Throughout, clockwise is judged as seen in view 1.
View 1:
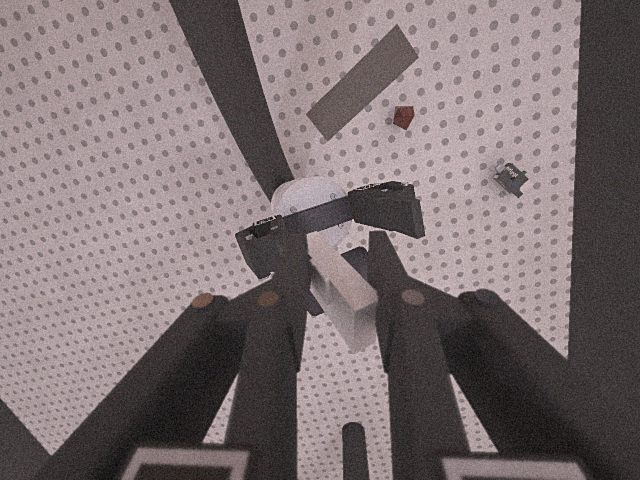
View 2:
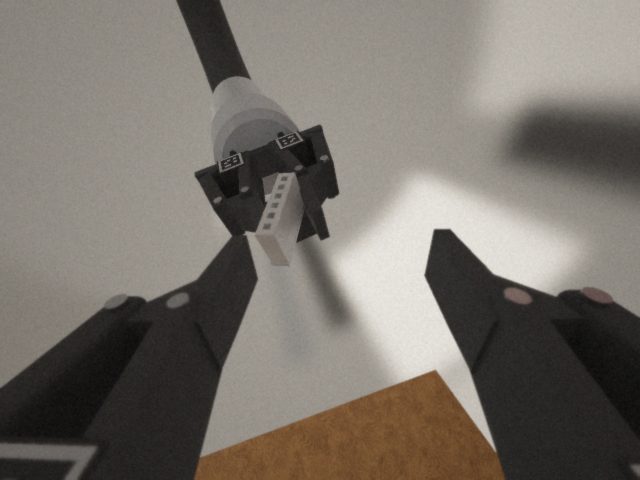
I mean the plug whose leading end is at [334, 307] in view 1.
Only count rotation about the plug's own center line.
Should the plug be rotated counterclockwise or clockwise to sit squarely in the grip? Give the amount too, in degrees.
30 degrees clockwise
